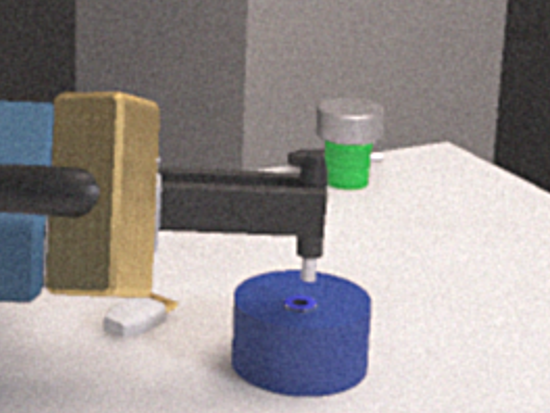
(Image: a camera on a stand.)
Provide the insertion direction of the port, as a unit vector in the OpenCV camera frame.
[-0.01, 0.95, 0.30]

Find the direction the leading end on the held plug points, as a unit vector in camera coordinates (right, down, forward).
[-0.01, 0.94, 0.34]

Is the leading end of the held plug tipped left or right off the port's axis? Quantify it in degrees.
0°

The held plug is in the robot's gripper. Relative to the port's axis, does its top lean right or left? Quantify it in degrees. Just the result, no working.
0°

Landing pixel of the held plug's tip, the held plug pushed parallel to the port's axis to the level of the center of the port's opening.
(306, 302)

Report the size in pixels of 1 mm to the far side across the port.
1.1

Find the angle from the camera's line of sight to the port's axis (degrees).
65

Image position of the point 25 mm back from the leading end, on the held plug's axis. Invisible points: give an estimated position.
(311, 218)

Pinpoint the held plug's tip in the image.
(307, 280)

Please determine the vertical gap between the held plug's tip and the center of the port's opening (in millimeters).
9

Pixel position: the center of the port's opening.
(300, 302)
